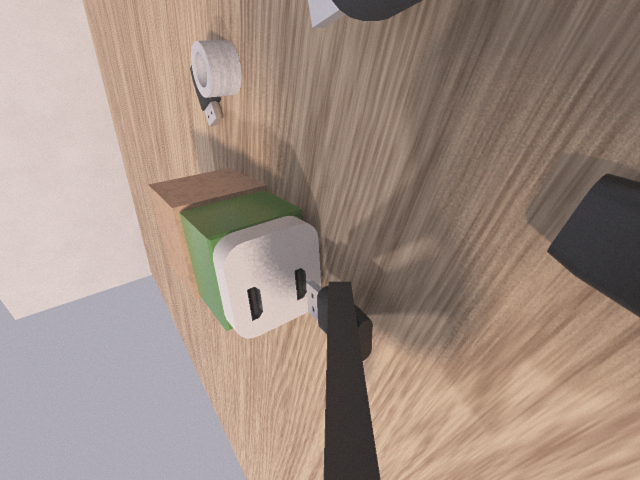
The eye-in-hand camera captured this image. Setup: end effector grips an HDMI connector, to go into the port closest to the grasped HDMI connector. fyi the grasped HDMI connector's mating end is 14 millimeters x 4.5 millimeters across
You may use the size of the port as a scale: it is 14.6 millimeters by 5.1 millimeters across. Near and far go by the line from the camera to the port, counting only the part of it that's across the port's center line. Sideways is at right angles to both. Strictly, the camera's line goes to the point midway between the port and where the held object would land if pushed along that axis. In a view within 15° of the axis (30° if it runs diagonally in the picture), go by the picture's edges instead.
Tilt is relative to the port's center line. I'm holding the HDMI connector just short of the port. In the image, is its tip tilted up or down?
Up
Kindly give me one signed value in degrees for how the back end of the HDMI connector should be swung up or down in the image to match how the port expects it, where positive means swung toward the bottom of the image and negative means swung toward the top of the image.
-2°
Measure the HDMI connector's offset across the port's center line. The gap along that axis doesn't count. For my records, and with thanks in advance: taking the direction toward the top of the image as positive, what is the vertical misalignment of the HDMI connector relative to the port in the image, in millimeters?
-1.0 mm
